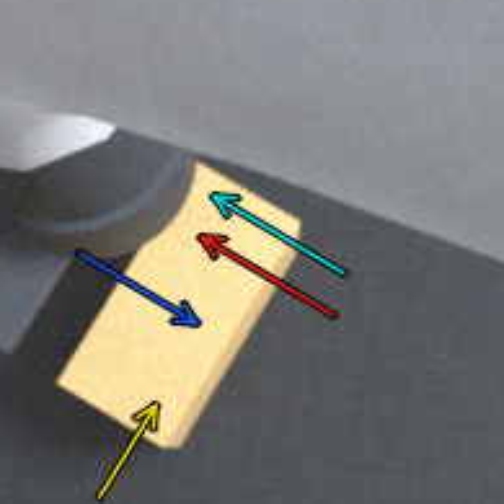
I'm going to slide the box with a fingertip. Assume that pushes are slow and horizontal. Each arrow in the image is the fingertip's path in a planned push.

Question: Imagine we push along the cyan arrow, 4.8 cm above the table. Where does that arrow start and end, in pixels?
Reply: From (344, 273) to (214, 196)

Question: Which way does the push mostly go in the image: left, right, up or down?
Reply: left

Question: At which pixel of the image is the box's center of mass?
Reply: (187, 313)

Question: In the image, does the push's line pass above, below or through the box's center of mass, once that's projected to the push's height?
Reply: Above it

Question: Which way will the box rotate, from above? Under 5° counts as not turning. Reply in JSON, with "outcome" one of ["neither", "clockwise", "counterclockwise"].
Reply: {"outcome": "counterclockwise"}
